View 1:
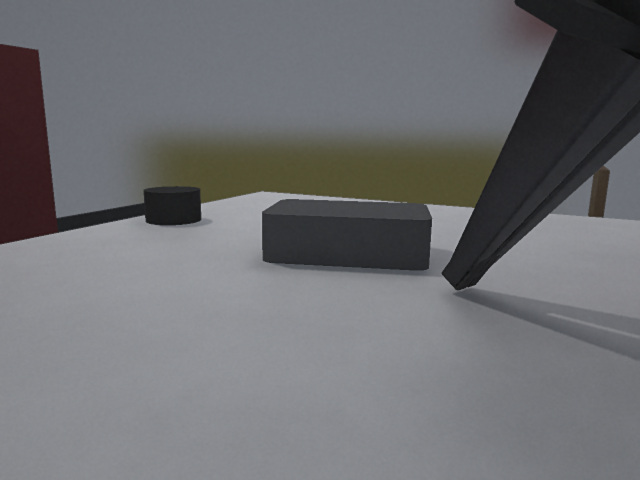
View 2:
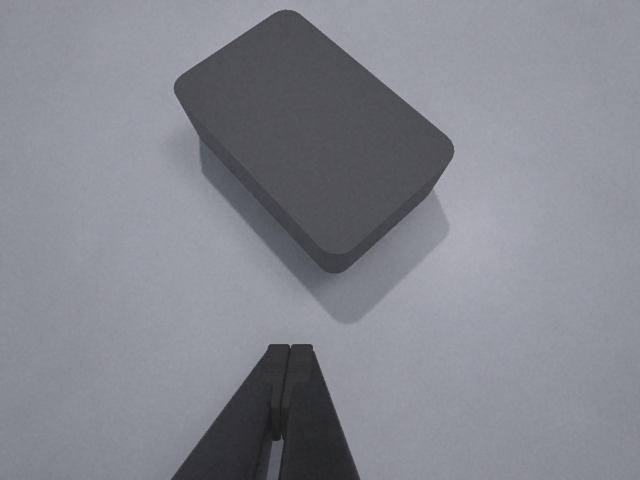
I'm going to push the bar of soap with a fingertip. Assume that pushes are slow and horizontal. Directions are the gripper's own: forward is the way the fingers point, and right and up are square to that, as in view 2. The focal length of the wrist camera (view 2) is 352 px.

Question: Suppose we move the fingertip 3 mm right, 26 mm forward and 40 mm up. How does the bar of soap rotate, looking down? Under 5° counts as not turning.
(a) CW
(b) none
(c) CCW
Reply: c

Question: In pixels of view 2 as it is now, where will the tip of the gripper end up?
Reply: (304, 213)

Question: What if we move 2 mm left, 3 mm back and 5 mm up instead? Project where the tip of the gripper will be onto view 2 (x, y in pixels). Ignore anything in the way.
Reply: (282, 350)
